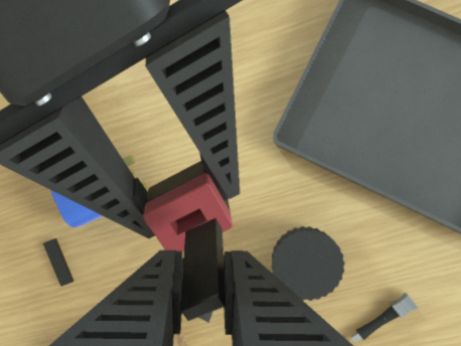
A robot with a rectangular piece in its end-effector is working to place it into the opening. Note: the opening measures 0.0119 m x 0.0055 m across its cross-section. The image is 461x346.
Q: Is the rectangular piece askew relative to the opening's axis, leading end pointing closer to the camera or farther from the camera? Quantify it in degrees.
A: closer, 1.2°
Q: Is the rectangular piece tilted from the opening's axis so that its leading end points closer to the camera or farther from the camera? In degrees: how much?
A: closer, 1.2°
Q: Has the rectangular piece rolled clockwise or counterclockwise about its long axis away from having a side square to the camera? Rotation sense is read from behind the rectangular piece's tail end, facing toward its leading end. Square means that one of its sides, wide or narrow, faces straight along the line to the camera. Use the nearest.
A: counterclockwise
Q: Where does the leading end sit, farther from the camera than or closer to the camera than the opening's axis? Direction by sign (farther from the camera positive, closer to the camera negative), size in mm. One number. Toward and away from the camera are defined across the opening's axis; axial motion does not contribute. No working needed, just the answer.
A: -3.1
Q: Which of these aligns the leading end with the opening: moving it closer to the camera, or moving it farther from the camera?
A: farther
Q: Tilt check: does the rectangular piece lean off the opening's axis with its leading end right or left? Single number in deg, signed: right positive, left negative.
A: 2.2
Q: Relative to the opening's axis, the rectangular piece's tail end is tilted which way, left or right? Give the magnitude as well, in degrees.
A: left, 2.2°
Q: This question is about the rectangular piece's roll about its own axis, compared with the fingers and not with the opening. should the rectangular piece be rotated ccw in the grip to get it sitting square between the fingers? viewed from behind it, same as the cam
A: no
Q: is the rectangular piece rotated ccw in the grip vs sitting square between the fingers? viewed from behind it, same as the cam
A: yes
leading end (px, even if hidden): (203, 229)
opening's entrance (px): (188, 222)
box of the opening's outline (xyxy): [169, 208, 207, 235]
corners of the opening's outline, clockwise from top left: (169, 223), (199, 208), (207, 220), (177, 235)
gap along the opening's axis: 11.0 mm
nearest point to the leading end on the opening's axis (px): (188, 238)
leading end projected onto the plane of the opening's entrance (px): (202, 213)
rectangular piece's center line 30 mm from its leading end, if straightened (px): (207, 284)
